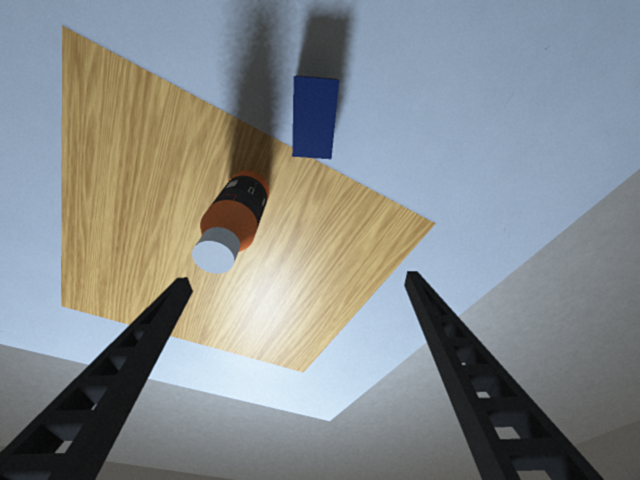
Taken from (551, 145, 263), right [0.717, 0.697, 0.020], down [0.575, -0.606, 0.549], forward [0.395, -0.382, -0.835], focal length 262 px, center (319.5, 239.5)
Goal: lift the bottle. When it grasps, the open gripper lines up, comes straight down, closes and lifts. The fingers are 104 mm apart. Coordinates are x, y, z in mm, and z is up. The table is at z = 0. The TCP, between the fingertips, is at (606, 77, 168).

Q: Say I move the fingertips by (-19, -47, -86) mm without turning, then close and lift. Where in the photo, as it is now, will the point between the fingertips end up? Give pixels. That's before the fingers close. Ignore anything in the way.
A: (246, 227)

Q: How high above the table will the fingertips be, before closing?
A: 82 mm

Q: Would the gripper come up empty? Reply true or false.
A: false

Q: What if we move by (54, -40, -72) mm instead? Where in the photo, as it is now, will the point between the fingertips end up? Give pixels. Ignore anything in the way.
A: (318, 281)

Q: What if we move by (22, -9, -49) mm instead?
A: (316, 256)
